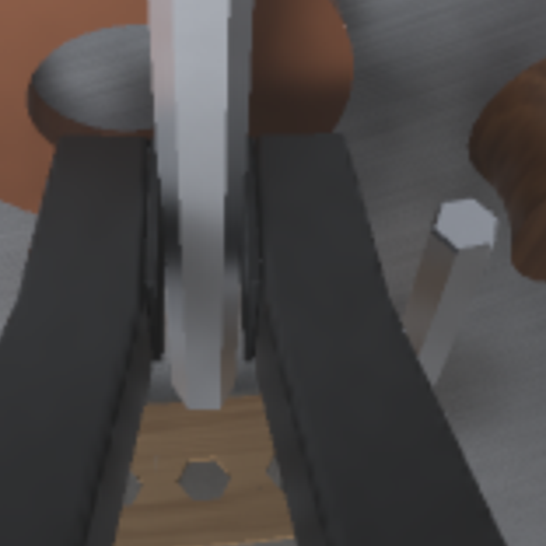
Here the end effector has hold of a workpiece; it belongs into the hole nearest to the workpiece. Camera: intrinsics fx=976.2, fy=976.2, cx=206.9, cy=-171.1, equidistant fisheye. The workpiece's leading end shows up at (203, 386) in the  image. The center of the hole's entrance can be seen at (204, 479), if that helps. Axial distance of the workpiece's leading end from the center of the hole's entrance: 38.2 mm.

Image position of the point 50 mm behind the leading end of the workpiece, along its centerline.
(201, 172)
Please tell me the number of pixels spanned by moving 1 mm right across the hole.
6.0
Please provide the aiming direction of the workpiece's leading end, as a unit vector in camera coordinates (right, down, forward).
[0.00, 0.84, 0.54]
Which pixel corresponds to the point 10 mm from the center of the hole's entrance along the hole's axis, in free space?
(204, 459)
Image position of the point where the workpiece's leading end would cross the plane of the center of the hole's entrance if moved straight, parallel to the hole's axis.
(204, 475)
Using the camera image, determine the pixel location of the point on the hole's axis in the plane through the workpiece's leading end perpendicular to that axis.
(203, 390)
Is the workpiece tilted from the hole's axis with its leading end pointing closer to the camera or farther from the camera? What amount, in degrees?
0 degrees
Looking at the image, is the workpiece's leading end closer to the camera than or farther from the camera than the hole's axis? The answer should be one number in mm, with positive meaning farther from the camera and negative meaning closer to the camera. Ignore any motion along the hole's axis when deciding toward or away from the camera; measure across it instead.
0.6
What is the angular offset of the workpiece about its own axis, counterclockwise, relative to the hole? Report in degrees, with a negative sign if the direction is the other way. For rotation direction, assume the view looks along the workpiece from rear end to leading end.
-6
